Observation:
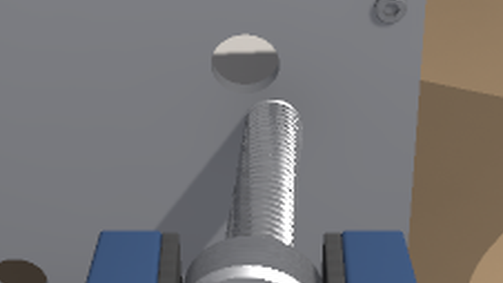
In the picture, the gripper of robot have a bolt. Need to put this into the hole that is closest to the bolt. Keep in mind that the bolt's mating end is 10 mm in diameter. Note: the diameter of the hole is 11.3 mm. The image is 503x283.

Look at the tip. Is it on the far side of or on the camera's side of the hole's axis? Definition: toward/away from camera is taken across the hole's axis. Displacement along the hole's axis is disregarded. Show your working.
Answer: Tip at (273, 124), hole at (245, 64)
Gap along the axis ≈ 0.9 mm
Pushed straight in, it lands at (273, 121)
Its miss has a component of 56.3 px away from the camera
Scale that way ≈ 5.01 px/mm
Offset = 56.3 / 5.01 = 11.2 mm
=> Far side
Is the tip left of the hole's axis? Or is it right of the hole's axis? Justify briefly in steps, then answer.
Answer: Tip at (273, 124), hole at (245, 64)
Gap along the axis ≈ 0.9 mm
Pushed straight in, it lands at (273, 121)
Its miss has a component of 28.1 px right
Scale that way ≈ 5.97 px/mm
Offset = 28.1 / 5.97 = 4.7 mm
=> Right
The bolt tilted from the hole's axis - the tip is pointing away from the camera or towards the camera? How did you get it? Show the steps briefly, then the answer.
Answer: If it were straight, the bolt would be seen about 36° from end-on
It's seen about 27° from end-on
Its tail end leans 36 - 27 = 9° towards the camera, so its tip points away from the camera
=> Away
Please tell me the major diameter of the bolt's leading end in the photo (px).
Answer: 56
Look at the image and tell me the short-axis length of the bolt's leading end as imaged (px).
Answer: 50
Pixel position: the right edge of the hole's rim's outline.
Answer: (279, 64)
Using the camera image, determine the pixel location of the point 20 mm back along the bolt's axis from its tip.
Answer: (266, 183)
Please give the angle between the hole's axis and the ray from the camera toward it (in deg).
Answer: 33
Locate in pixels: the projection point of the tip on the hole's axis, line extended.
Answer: (245, 68)
